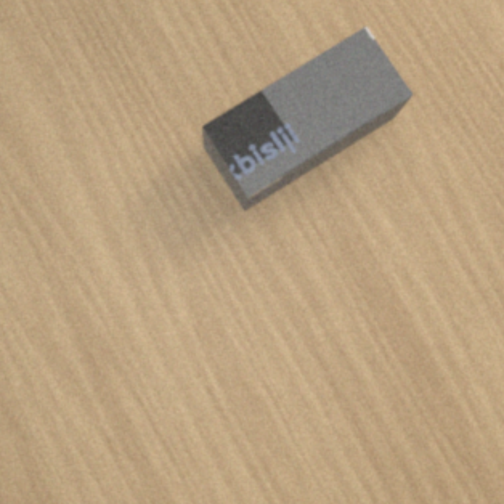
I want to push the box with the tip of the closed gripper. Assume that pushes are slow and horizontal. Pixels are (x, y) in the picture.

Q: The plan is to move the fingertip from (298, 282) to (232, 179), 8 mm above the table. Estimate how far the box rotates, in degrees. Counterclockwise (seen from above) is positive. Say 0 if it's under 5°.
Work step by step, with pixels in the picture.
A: In the picture, it goes mostly up.
The center of mass is at (303, 122). Projected to the push's height, it's at (301, 127).
The push's line passes left of the center of mass.
Pushing up, left of the center of mass, turns it clockwise.
Answer: -26
